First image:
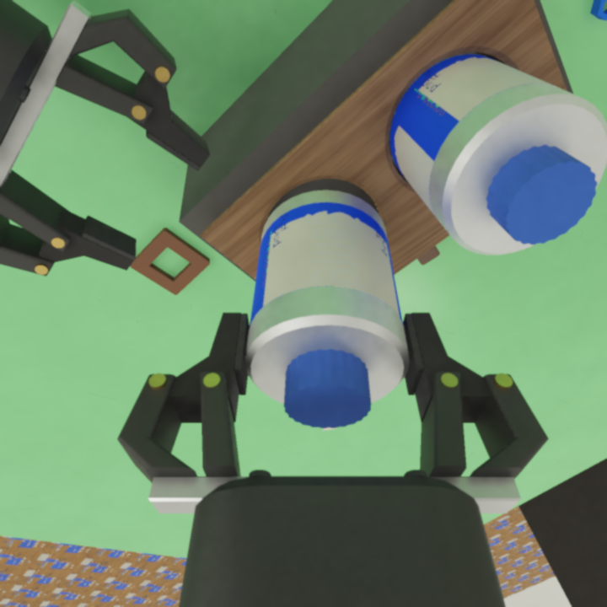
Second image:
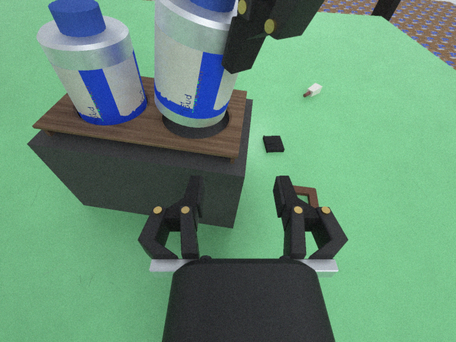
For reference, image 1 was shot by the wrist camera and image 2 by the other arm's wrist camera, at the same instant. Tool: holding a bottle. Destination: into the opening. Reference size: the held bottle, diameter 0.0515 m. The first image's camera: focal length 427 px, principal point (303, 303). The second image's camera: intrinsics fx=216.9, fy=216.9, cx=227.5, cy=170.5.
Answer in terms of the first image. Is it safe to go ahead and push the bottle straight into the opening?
Not yet. Tilt the bottle's tail end 11 degrees right and 4 degrees to the near side, pivoting on its leading end. Move the bottle 6.1 mm to the far side. Then slide it straight in.

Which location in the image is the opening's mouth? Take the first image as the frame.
(323, 236)

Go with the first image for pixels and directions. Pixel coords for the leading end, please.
(323, 241)

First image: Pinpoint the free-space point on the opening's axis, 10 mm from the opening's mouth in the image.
(327, 248)

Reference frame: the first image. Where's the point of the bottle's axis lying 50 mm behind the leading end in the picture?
(325, 335)

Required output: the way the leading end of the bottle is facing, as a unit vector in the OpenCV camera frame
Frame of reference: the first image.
[0.02, -0.73, 0.68]

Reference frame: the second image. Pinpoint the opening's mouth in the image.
(196, 114)

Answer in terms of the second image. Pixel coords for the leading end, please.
(191, 104)

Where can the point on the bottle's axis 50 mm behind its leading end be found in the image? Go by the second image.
(203, 32)

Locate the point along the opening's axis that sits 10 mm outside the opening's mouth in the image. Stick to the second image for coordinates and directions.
(195, 103)

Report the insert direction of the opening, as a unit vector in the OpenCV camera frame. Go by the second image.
[-0.07, 0.61, 0.79]

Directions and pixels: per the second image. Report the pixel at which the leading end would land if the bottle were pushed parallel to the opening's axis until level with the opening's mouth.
(192, 118)

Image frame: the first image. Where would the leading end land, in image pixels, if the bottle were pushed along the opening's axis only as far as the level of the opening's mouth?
(318, 225)
